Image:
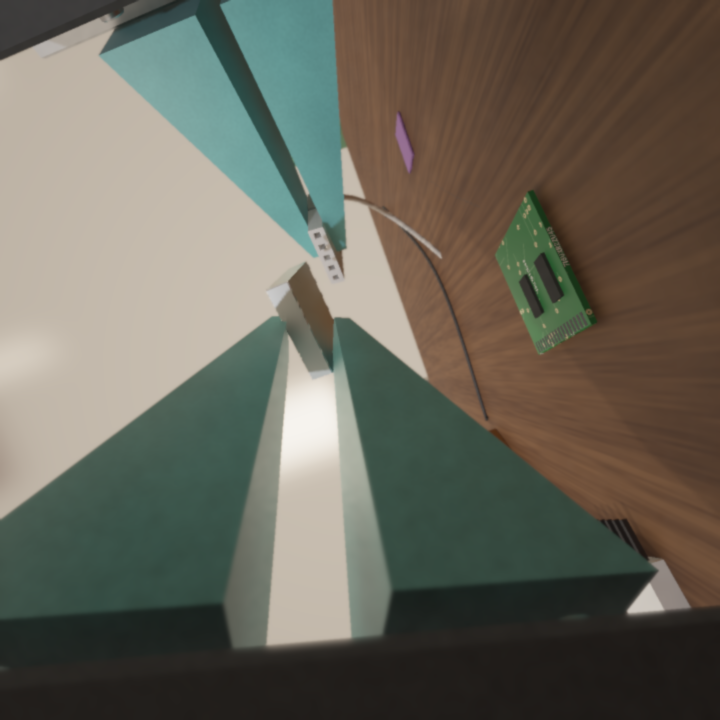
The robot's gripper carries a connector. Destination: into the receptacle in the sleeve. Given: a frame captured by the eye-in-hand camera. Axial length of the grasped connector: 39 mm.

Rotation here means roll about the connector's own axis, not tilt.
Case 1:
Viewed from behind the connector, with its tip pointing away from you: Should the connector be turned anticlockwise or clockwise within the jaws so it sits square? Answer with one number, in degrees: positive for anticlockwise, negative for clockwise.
-26
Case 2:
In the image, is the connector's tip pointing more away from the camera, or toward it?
away
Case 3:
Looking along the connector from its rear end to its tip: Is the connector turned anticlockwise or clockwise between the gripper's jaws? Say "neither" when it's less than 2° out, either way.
anticlockwise
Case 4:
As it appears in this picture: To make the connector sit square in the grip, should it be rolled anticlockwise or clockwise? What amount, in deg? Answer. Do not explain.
clockwise, 26°
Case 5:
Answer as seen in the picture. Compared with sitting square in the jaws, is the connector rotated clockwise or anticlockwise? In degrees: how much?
anticlockwise, 26°
